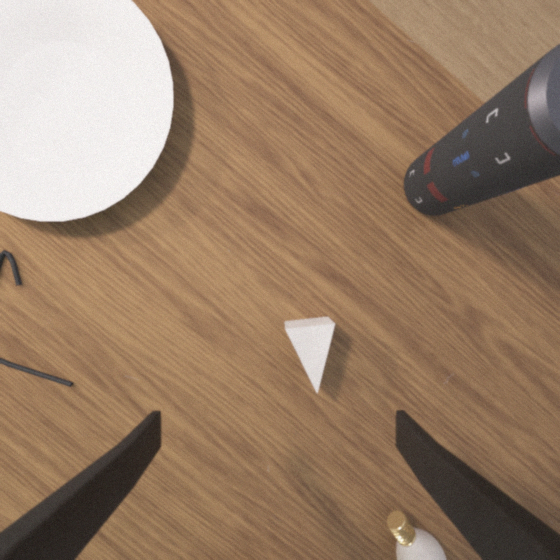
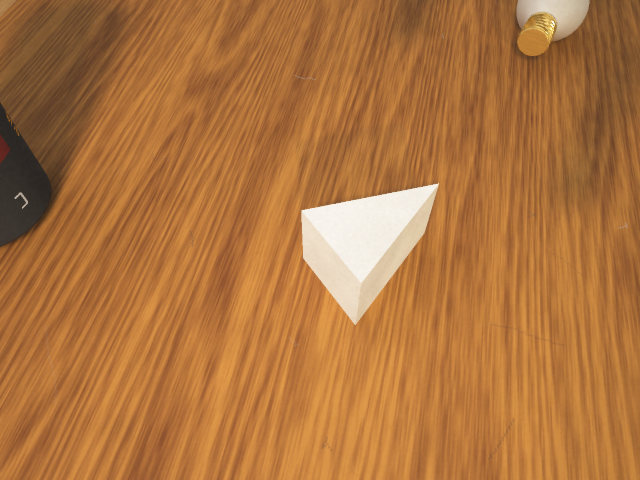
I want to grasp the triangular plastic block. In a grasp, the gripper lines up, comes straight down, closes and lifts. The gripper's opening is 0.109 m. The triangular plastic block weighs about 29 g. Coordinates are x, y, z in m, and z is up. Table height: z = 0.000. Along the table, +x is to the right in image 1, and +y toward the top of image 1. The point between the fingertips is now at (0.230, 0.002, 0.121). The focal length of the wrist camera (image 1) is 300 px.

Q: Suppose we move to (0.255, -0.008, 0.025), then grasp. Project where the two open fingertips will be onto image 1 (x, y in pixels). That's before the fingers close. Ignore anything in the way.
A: (241, 377) and (379, 377)

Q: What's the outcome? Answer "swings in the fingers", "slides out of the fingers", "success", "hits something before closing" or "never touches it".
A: success

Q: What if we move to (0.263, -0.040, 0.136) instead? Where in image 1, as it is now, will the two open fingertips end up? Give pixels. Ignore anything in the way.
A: (227, 548) and (486, 547)

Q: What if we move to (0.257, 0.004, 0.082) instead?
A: (232, 392) and (415, 392)
